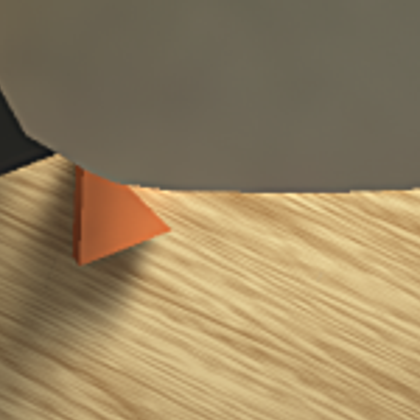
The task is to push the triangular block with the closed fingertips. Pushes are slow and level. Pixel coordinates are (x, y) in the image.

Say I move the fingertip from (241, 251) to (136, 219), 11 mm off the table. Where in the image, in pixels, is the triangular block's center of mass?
(107, 209)

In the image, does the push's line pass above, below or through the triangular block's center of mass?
Through it

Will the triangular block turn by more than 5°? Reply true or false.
false
